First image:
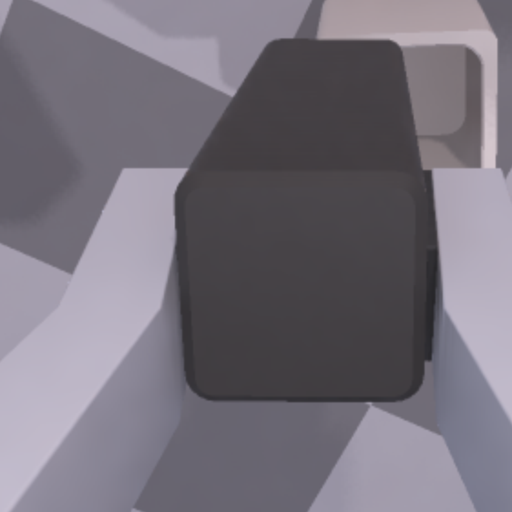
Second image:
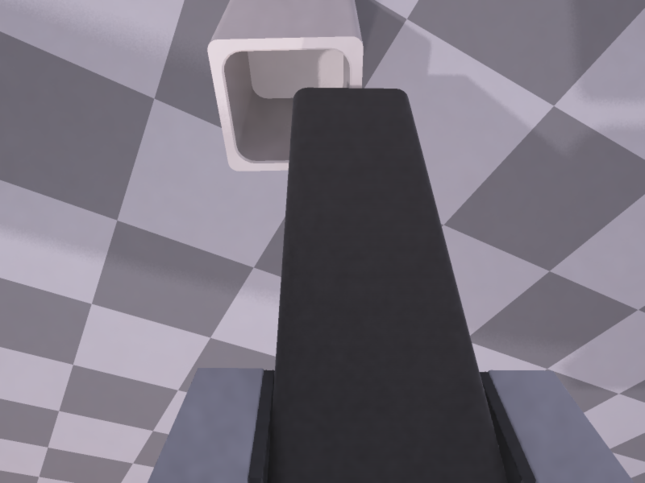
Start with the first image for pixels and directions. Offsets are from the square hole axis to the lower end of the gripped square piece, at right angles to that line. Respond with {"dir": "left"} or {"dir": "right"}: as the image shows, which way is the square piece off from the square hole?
{"dir": "left"}
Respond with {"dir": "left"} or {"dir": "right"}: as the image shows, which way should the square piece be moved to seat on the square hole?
{"dir": "right"}
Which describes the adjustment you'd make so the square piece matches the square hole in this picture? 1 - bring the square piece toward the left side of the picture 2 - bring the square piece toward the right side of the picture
2
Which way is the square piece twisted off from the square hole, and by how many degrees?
Clockwise, 2°
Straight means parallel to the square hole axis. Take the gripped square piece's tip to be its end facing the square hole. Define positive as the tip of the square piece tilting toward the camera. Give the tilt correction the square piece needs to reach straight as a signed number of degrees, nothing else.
4
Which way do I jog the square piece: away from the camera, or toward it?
away
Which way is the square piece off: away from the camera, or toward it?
toward
